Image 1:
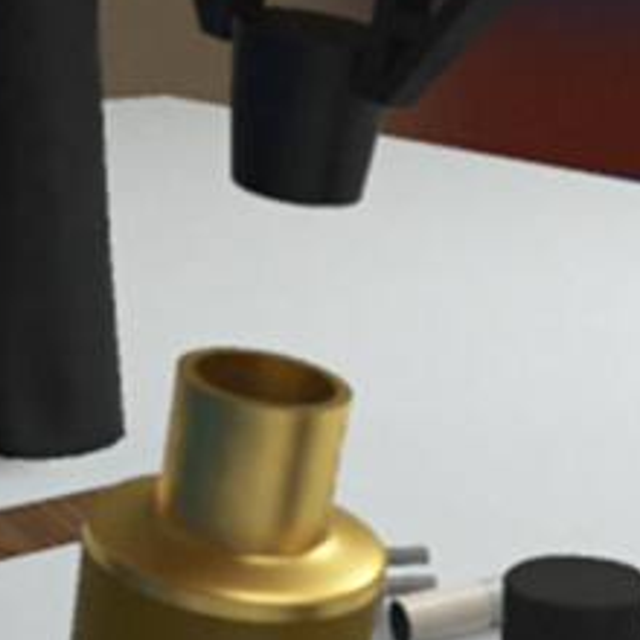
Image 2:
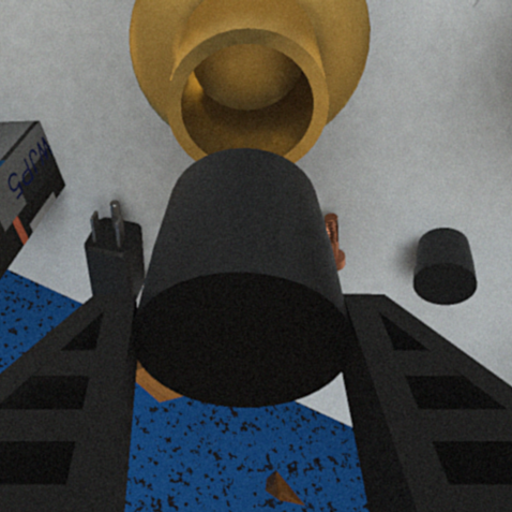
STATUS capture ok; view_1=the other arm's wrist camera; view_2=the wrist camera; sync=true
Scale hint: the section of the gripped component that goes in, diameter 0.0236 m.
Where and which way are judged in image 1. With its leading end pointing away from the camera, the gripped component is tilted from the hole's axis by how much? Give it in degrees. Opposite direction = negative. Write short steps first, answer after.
If it were straight, the gripped component would be seen about 78° from end-on
It's seen about 74° from end-on
Its back end leans 78 - 74 = 4° closer to the camera, so its leading end points farther from the camera
Final answer: 4
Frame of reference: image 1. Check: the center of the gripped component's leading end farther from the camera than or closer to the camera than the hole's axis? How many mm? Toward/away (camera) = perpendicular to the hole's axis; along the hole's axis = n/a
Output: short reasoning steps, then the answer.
Image 1: leading end at (296, 186), hole at (265, 377)
Image 2: leading end at (243, 209), hole at (246, 109)
Let g be the gap along the axis, d the offset away from image 1's camera, and s the offset to the right in image 1
s ≈ -0.1 mm
In image 1 it looks 30.5 mm out along the axis: 0.95 g + 0.32 d = 30.5
In image 2 it looks 14.0 mm out along the axis: 0.44 g - 0.77 d - 0.46 s = 14.0
Solving: g = 32.0 mm, d = 0.2 mm
Final answer: Farther, 0.2 mm
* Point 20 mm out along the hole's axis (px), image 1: (285, 261)
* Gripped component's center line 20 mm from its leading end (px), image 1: (313, 56)
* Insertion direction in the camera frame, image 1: [-0.21, 0.88, 0.43]
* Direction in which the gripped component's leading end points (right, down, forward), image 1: [-0.18, 0.85, 0.50]
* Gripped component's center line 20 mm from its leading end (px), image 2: (241, 317)
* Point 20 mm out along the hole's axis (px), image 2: (245, 166)
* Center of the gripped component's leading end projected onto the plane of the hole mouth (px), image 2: (245, 108)
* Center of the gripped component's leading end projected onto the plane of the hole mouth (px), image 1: (265, 377)
